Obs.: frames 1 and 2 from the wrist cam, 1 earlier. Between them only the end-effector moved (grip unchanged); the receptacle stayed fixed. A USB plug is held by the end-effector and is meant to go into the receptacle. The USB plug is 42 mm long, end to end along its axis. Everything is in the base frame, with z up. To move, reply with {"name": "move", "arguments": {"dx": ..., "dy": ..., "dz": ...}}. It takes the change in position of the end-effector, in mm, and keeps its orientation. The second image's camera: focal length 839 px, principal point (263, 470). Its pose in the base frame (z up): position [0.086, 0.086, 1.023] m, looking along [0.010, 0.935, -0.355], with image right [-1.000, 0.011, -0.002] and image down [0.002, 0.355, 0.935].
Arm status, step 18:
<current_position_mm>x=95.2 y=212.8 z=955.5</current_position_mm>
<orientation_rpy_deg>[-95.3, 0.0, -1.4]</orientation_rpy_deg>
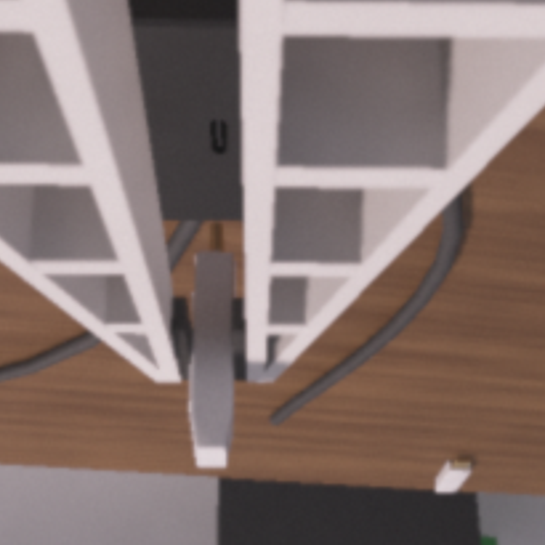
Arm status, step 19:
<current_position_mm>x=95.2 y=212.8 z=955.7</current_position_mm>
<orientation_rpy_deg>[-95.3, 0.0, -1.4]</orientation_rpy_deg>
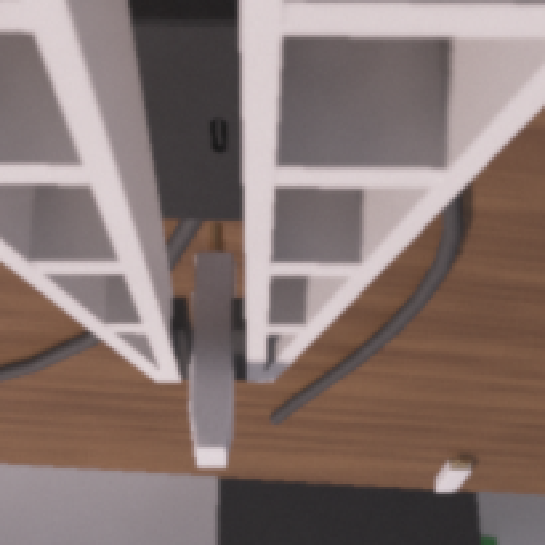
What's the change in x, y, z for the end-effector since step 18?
x=0.0 y=0.0 z=0.2
